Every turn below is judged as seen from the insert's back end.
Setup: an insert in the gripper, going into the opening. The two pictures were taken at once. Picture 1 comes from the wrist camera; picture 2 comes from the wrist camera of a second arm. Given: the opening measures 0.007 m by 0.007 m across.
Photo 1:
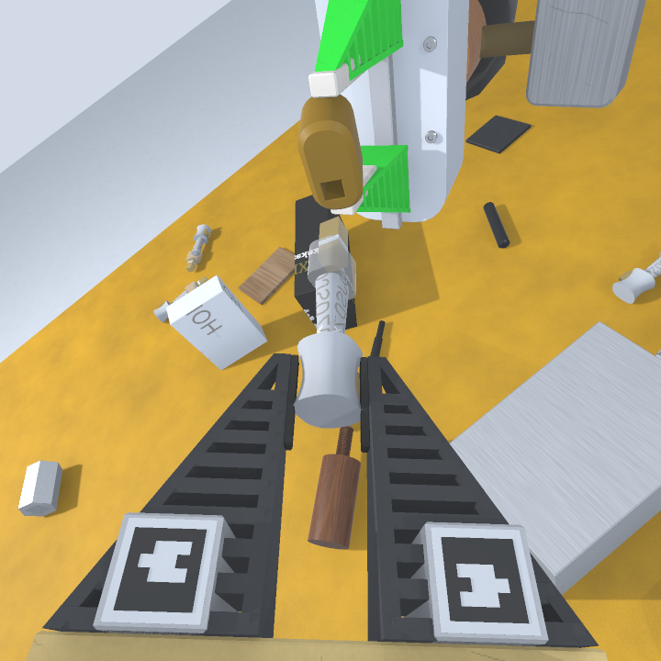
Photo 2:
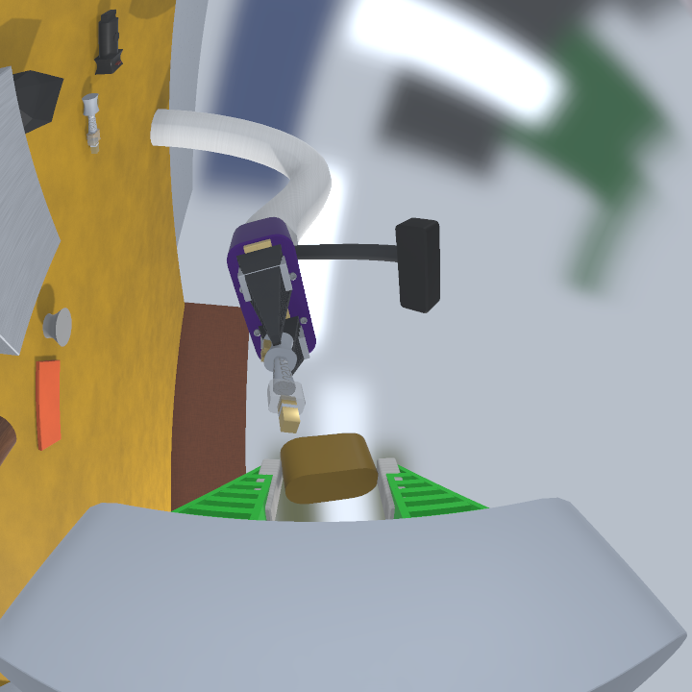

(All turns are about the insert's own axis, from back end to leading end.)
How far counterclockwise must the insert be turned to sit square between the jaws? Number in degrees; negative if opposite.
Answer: -29
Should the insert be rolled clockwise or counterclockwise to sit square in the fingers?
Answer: Clockwise
